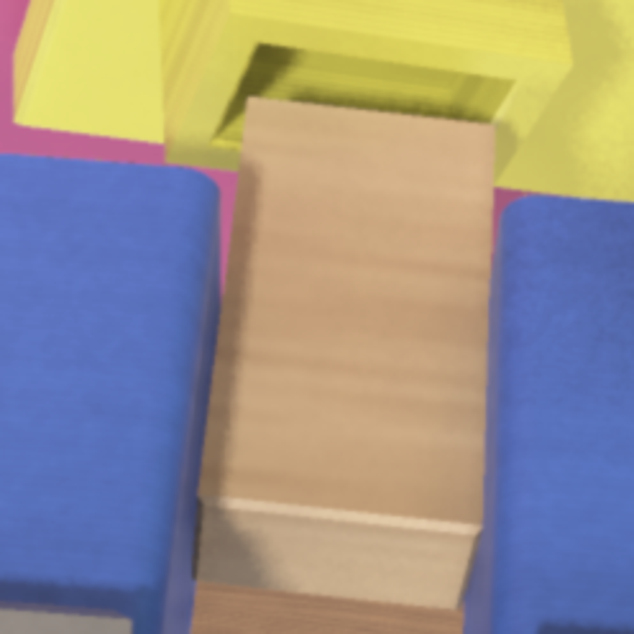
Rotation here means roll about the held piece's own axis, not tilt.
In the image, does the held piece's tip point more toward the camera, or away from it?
away
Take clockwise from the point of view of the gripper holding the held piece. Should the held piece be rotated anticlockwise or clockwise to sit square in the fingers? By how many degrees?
anticlockwise, 3.2 degrees
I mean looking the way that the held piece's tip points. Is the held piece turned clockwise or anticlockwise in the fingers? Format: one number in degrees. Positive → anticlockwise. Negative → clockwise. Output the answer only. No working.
-3.2
